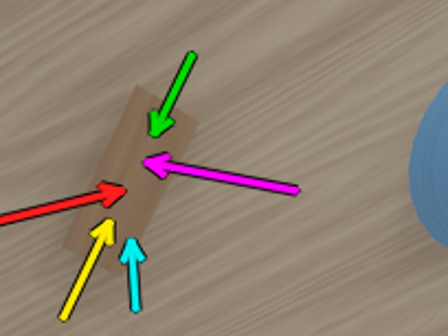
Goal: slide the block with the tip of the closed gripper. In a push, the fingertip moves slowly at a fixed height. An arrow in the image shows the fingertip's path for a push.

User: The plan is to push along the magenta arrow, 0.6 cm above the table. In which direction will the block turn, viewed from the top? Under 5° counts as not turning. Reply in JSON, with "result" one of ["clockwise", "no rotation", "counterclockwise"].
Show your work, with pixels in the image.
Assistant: The push goes from (295, 190) to (148, 162).
In the image, it goes mostly left.
The center of mass is at (127, 186).
The push's line passes above the center of mass.
Pushing left, above the center of mass, turns it counterclockwise.
Answer: {"result": "counterclockwise"}
